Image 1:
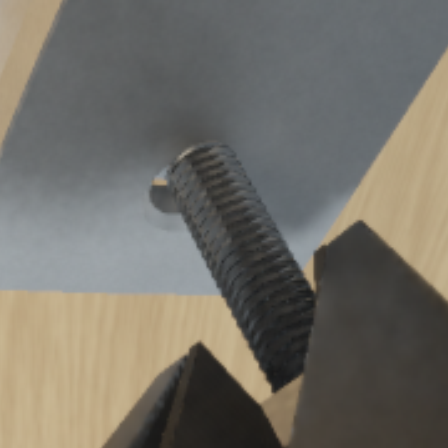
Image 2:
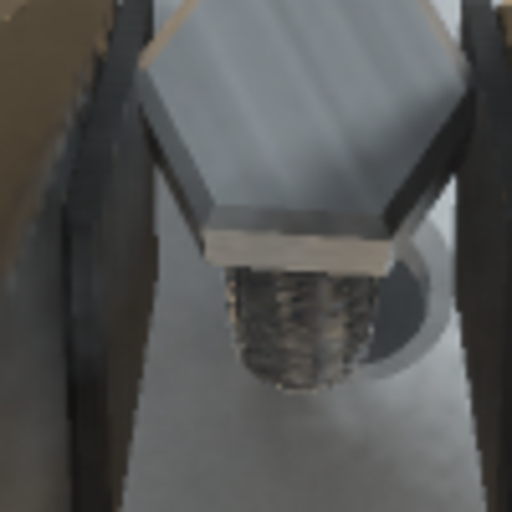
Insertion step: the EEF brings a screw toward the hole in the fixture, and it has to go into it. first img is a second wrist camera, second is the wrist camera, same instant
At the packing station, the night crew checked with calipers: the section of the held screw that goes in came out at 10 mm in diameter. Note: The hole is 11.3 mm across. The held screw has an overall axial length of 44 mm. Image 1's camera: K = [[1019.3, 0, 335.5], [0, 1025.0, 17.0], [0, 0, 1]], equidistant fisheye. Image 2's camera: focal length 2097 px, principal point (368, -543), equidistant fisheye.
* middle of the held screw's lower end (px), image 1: (199, 167)
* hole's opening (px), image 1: (193, 193)
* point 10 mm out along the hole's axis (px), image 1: (221, 247)
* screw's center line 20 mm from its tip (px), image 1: (261, 282)
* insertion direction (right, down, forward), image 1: [-0.44, -0.58, 0.69]
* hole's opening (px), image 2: (350, 282)
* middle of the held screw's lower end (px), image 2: (300, 326)
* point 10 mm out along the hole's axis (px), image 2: (354, 237)
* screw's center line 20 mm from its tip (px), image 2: (302, 234)
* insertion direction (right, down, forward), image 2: [-0.04, 0.64, 0.77]
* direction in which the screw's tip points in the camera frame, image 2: [-0.04, 0.64, 0.77]
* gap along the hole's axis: 0.2 mm
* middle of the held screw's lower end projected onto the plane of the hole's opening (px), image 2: (300, 326)
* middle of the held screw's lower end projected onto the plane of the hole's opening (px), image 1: (199, 167)
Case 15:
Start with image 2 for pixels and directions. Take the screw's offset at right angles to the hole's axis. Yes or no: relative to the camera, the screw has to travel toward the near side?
No
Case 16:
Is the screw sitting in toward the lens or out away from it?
in
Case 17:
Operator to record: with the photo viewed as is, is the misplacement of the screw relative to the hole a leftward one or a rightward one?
Leftward
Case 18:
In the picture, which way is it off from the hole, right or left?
left
